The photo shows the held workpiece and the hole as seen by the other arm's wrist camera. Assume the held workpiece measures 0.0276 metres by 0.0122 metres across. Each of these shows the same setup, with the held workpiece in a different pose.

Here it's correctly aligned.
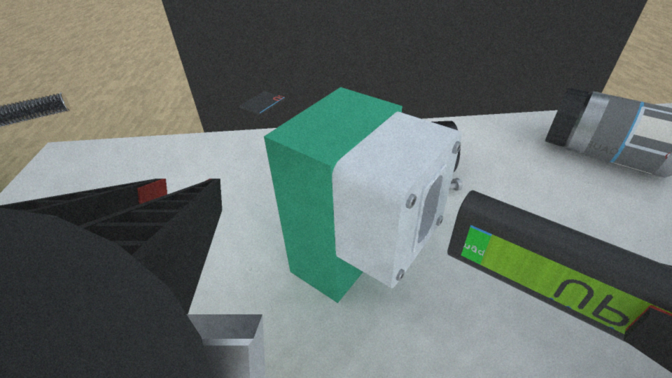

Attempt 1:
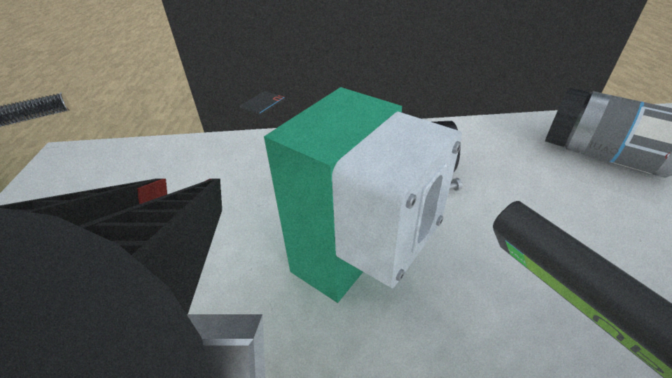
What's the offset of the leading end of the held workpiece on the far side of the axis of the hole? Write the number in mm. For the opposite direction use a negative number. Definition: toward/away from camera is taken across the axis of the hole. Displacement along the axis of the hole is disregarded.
4
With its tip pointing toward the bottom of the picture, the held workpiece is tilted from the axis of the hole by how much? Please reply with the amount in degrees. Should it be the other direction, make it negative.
-14.8
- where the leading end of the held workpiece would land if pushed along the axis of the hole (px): (439, 196)

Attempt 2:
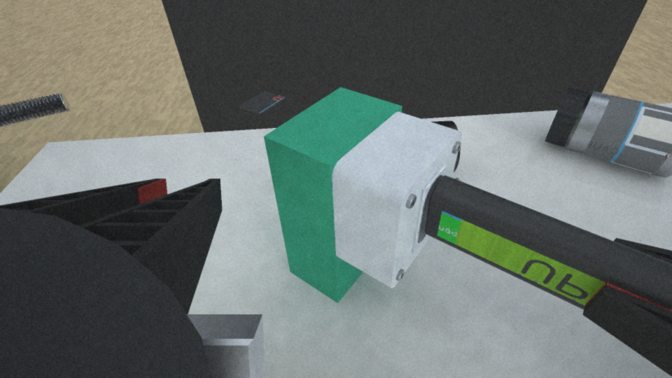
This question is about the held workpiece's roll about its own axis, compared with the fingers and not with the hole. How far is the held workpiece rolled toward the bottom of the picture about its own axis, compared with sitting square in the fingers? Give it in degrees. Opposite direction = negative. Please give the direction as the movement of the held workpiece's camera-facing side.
6.2
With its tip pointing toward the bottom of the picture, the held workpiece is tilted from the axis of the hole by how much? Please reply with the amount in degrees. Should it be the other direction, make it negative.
-0.3
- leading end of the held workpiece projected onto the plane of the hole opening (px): (432, 204)

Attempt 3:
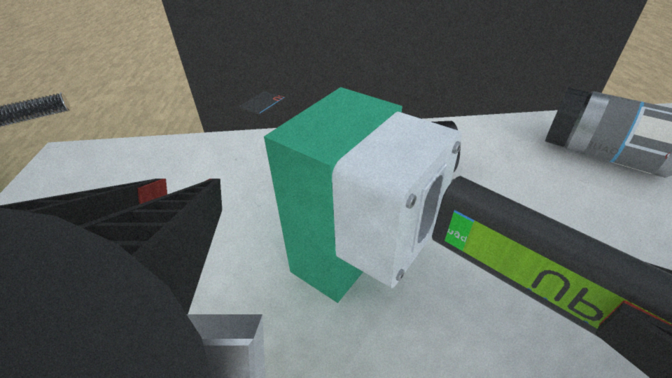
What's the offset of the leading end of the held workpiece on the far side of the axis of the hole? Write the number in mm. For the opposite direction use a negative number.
-3
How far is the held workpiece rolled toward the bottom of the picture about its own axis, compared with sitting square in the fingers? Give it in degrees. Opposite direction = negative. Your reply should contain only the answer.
0.0
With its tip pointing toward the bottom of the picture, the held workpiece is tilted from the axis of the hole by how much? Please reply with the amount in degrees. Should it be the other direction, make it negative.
-4.7
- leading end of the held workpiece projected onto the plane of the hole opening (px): (431, 202)

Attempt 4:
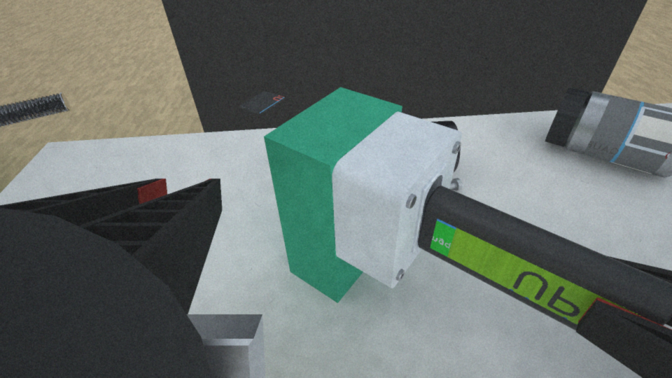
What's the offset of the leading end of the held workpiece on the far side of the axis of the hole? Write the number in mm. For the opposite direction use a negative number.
1
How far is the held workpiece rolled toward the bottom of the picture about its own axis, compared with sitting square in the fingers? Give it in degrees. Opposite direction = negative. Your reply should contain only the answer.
0.0
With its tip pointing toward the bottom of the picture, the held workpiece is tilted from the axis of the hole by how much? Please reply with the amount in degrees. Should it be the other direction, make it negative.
-1.3
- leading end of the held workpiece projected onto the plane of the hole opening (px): (427, 216)

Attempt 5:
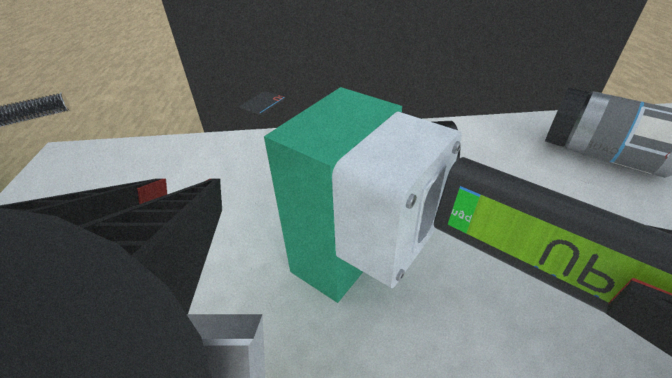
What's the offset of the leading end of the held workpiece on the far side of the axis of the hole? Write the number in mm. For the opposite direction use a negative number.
-3
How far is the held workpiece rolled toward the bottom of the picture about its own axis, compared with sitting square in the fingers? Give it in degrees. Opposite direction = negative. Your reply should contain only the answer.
-16.3
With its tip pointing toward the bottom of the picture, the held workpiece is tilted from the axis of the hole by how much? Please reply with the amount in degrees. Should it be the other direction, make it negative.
-1.6
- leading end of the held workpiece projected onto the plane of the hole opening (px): (437, 189)
